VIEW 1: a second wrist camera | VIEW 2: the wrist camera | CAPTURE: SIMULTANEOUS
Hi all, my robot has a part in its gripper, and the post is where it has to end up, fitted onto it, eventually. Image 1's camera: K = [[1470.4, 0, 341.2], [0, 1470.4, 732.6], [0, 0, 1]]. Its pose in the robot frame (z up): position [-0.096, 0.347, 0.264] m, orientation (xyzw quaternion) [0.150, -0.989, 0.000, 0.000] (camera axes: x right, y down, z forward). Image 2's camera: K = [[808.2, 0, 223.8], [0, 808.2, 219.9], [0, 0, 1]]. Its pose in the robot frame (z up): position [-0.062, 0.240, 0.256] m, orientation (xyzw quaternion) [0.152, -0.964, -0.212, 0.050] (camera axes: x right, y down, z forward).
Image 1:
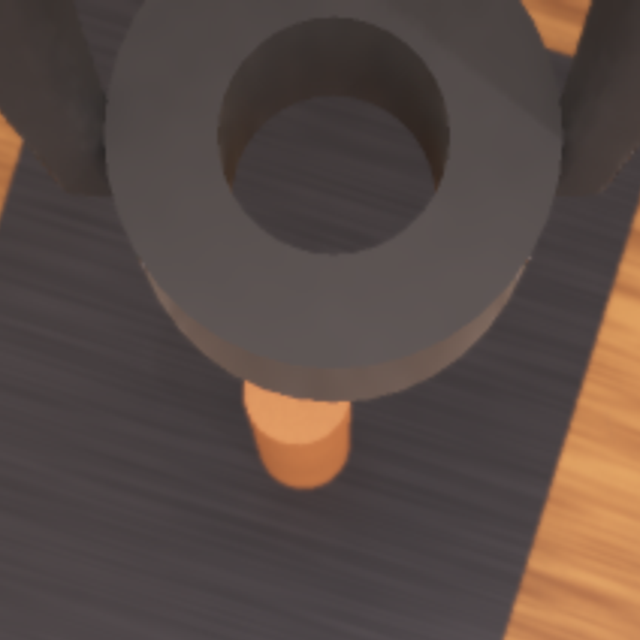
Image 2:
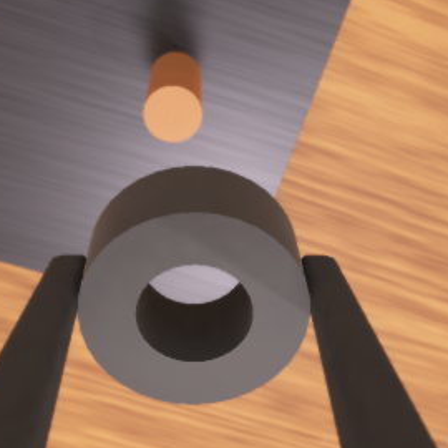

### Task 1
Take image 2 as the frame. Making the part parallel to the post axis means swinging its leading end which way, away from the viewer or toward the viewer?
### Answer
away

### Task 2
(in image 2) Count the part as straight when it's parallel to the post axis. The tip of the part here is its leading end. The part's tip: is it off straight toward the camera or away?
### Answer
Toward, by 3°.

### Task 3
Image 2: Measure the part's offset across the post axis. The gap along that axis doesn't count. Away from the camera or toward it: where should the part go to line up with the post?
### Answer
Toward it
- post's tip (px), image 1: [297, 391]
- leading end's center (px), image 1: [333, 200]
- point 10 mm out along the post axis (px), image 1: [294, 374]
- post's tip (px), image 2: [172, 114]
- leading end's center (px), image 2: [194, 259]
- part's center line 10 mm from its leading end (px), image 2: [194, 292]
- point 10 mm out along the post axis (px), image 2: [171, 126]
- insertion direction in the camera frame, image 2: [-0.03, -0.42, 0.91]
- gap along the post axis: 78.5 mm
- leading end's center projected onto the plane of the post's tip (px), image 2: [194, 118]
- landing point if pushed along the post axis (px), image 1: [336, 399]

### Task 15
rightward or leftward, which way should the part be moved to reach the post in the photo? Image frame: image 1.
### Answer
leftward

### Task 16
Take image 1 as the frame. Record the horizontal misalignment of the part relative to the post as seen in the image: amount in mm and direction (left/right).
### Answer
5.6 mm right
